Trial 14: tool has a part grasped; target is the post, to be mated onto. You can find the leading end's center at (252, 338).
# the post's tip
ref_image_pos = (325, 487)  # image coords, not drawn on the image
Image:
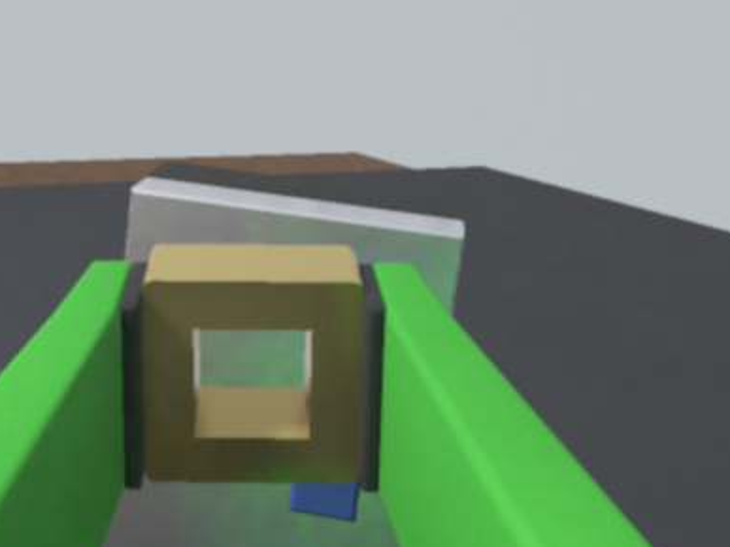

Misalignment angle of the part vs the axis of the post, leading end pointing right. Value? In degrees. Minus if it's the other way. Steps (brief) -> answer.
Leading end at (252, 338)
10 mm back along its center line: (252, 370)
If it were straight, that would be at (239, 363)
The difference has a component of 14.4 px right
At about 8.38 px/mm, that's 14.4 / 8.38 = 1.7 mm
Its back end leans asin(1.7 / 10) = 10° that way, so its leading end points left
=> -10
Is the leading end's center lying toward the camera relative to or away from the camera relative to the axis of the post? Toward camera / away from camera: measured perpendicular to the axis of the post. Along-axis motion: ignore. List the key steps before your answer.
Leading end at (252, 338), post at (325, 487)
Gap along the axis ≈ 28.8 mm
Pushed straight on, it lands at (281, 281)
Its miss has a component of 180.1 px toward the camera
Scale that way ≈ 6.14 px/mm
Offset = 180.1 / 6.14 = 29.3 mm
=> Toward
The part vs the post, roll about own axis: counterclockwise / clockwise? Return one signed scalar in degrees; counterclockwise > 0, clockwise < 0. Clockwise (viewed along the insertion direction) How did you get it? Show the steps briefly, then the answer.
Across its leading end, its midline runs from (153, 337) to (351, 339)
Matched to the post, that would run from (153, 328) to (350, 348)
So it's rolled about 6° counterclockwise
=> +6
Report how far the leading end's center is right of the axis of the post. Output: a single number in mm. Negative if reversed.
-16.2
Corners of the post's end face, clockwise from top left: (300, 455), (358, 465), (351, 519), (293, 509)
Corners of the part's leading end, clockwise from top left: (151, 243), (354, 244), (348, 430), (154, 428)
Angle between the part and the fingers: 0°
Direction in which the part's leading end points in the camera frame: [0.02, -0.25, 0.97]
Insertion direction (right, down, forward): [0.17, -0.17, 0.97]
